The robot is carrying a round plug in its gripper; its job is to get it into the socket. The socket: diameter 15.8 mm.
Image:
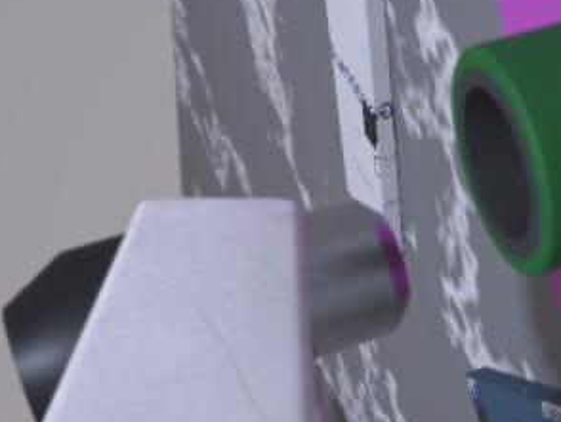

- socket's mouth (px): (496, 164)
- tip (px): (391, 259)
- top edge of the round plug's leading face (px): (377, 212)
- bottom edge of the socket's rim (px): (519, 241)
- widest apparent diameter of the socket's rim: 161 px
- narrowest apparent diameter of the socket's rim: 51 px
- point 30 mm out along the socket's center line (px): (200, 254)
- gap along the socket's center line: 9.3 mm
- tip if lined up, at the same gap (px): (408, 191)
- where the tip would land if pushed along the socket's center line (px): (469, 235)

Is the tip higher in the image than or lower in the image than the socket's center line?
lower

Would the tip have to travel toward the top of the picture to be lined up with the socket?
yes

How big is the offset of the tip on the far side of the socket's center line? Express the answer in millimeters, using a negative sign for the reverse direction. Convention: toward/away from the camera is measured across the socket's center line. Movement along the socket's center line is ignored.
16.1

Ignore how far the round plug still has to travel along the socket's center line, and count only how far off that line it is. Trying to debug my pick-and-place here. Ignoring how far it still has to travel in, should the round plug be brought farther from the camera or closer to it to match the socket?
Closer
